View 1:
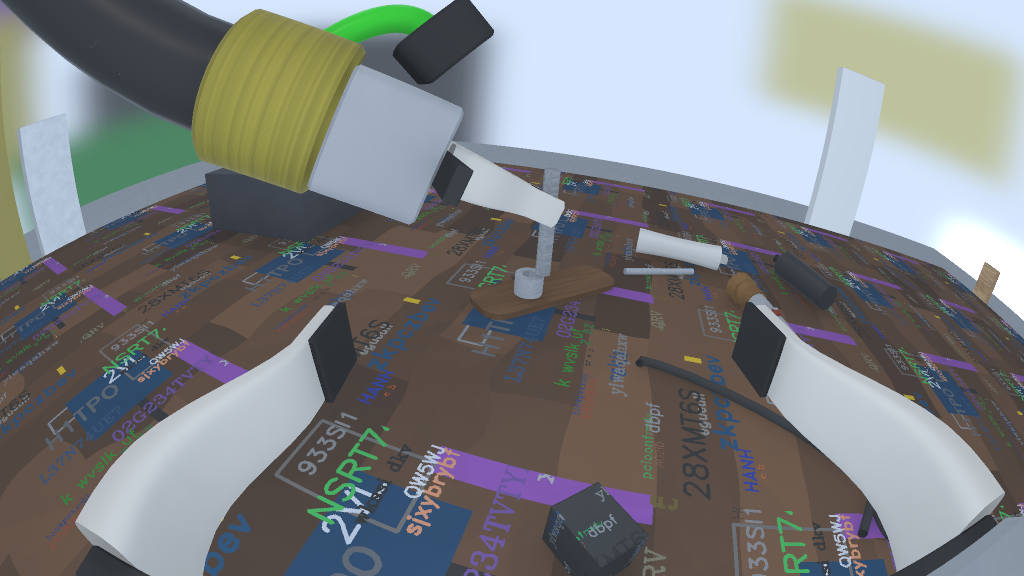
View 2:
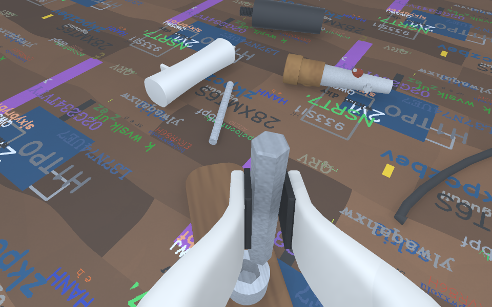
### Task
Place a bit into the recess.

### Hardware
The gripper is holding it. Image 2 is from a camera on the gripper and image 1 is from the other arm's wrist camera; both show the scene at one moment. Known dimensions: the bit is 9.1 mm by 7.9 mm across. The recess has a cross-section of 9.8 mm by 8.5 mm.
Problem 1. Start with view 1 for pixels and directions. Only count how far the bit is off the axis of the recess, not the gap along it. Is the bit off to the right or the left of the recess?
It's off to the right.
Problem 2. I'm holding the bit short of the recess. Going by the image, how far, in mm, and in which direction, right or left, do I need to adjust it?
7 mm, left
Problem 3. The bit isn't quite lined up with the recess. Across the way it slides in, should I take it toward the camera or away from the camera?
away
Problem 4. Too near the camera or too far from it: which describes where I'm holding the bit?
Too near the camera.
